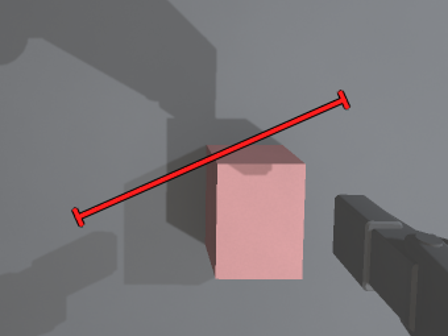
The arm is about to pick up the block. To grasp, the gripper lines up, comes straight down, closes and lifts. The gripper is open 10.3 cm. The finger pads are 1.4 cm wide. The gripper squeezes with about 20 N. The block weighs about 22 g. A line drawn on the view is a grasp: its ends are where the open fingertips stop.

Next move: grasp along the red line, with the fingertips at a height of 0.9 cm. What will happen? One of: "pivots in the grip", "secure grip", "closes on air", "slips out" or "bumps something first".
slips out
